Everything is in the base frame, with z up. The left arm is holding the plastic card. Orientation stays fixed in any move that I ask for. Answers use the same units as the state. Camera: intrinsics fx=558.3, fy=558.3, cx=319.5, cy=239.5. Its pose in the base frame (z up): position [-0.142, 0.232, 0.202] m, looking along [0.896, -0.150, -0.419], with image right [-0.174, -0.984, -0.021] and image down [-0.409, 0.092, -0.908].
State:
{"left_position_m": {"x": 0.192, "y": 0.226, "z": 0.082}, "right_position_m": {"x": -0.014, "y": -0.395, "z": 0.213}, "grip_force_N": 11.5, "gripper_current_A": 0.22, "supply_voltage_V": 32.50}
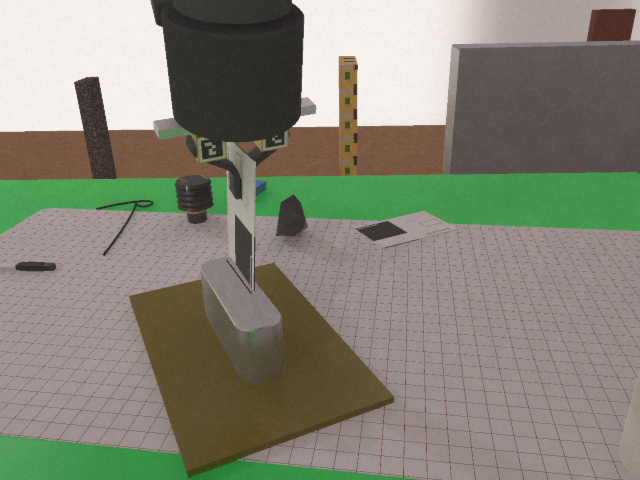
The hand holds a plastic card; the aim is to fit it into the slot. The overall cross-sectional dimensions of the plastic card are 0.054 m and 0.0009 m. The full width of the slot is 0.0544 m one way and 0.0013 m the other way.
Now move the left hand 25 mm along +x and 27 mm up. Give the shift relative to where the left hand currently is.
{"x": 0.025, "y": 0.000, "z": 0.027}
